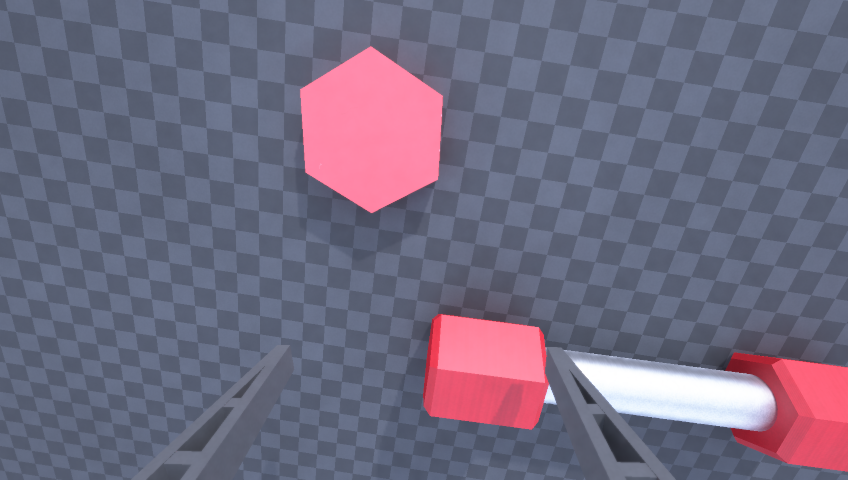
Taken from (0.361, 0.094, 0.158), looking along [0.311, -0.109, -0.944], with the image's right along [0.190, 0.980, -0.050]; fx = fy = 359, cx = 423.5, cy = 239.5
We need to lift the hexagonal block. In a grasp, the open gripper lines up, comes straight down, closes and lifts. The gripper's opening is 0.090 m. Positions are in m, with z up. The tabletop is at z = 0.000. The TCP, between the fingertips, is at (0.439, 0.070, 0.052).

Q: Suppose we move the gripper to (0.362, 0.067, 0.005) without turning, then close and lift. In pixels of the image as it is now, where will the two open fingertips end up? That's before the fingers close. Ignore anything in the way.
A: (272, 134) and (489, 129)

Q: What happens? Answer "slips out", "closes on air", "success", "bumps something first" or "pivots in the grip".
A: success

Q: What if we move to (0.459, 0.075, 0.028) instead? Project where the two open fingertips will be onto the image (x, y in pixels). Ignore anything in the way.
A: (336, 357) and (544, 359)

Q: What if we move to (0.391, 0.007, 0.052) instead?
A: (72, 262) and (334, 261)

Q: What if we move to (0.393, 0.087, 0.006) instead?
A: (337, 197) and (545, 194)

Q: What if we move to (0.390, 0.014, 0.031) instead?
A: (139, 237) and (367, 235)

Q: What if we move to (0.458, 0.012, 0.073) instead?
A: (124, 462) and (387, 469)

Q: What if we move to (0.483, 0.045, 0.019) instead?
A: (298, 393) and (481, 396)
